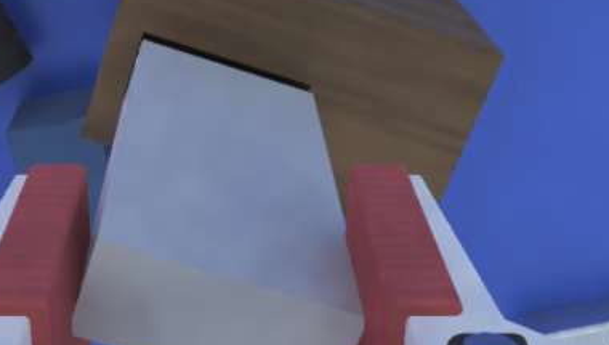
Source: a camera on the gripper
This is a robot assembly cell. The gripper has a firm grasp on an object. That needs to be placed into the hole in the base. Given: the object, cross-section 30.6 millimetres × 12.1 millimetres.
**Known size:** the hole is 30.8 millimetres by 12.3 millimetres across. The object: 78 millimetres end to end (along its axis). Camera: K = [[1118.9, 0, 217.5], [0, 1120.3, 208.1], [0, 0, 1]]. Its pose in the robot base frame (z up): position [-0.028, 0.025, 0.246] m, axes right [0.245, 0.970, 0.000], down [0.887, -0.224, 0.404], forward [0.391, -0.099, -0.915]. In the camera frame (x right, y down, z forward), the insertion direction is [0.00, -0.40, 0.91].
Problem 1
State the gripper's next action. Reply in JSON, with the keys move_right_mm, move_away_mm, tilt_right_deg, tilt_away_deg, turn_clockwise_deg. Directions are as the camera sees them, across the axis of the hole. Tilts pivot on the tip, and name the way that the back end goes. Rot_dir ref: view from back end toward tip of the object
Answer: {"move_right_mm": -0.1, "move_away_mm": 0.0, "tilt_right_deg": 0, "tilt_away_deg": 0, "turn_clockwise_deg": 0}

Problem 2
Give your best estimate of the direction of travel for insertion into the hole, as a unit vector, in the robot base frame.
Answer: [0.00, 0.00, -1.00]

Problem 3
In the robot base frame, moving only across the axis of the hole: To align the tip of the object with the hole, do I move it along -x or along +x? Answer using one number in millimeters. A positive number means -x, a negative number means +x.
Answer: 0.1

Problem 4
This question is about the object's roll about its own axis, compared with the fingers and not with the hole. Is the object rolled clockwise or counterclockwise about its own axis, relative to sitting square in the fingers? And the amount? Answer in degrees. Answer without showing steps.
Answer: Clockwise, 18 degrees

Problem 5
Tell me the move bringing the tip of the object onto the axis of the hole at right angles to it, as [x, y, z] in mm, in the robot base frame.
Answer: [-0.1, -0.1, 0.0]
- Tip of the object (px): (217, 98)
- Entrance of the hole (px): (217, 91)
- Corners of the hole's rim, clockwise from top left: (143, 31), (311, 85), (287, 147), (123, 96)
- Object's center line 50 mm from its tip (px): (217, 218)
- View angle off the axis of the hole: 18 degrees

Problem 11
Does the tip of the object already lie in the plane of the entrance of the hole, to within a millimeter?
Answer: No
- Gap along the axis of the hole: 4.2 mm
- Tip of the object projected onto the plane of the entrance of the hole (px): (217, 91)
